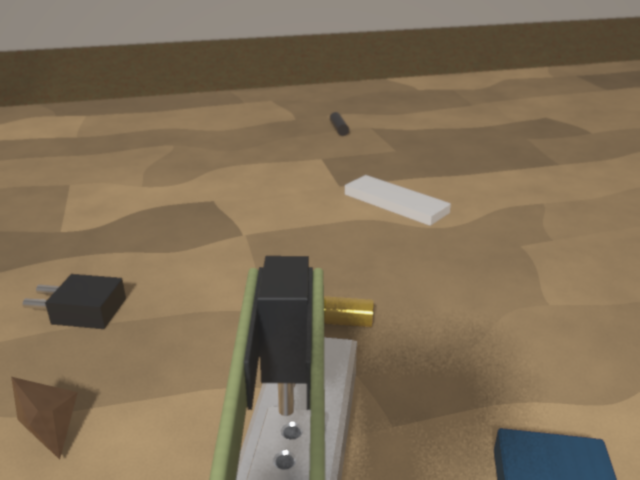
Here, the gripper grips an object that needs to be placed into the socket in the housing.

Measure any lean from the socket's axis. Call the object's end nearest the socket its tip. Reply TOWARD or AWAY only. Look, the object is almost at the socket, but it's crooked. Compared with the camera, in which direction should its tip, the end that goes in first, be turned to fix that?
AWAY
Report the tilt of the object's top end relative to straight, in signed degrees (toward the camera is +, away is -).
-5°
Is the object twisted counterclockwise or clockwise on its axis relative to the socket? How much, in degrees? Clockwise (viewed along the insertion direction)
Counterclockwise, 8 degrees
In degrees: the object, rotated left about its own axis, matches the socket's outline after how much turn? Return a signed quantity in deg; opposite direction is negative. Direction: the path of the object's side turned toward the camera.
8
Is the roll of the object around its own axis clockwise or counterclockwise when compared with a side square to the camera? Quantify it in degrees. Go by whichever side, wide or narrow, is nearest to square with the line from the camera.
Clockwise, 4 degrees
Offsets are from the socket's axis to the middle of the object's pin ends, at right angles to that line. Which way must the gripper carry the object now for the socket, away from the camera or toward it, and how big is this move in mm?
Toward the camera, 1 mm.
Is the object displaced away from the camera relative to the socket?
Yes
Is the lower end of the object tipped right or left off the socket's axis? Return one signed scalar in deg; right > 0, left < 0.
-1
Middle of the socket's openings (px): [288, 445]
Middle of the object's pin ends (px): [287, 397]
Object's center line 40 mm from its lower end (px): [285, 283]
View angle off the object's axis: 50 degrees
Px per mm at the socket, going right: 3.1
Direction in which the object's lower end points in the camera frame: [-0.01, 0.91, 0.42]
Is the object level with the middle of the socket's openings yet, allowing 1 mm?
No
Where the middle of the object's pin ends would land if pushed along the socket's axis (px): [288, 443]
